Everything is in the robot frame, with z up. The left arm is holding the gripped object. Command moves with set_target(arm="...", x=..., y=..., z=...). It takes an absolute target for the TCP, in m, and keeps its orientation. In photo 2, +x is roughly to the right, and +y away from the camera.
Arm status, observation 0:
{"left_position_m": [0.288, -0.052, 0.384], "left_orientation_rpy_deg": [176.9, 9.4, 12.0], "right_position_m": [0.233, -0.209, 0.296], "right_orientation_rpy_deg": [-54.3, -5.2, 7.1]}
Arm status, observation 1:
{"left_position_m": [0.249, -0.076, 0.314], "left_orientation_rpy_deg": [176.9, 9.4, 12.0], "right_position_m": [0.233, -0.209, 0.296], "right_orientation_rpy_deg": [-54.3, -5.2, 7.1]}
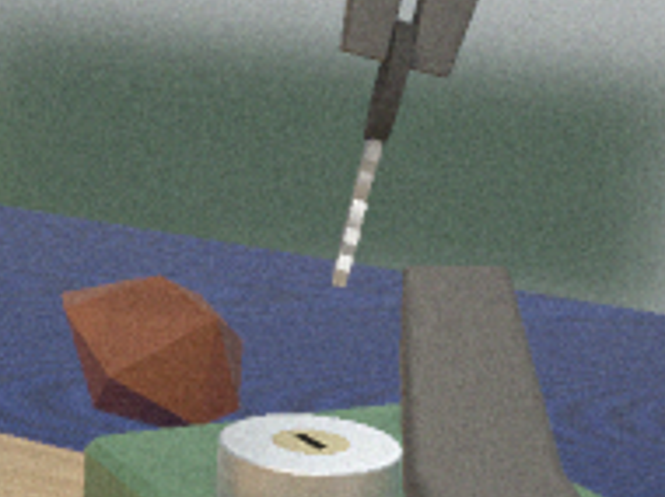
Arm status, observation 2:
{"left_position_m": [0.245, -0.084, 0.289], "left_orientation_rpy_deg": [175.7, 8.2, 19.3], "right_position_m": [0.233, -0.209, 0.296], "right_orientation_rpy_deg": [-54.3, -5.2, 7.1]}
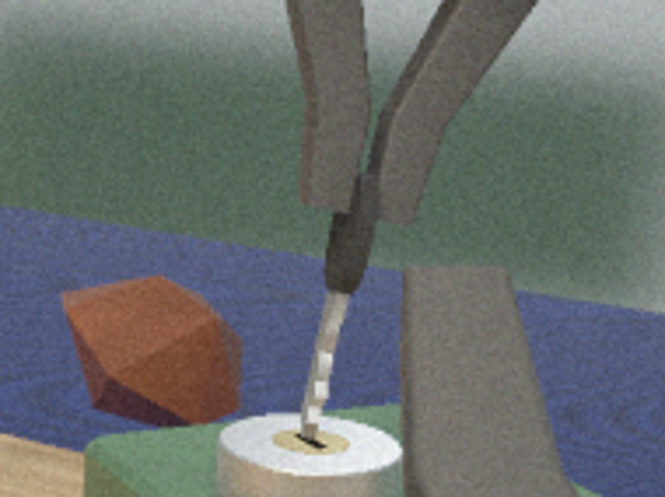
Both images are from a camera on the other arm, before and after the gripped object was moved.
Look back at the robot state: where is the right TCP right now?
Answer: [0.233, -0.209, 0.296]
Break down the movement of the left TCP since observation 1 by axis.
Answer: [-0.004, -0.008, -0.025]
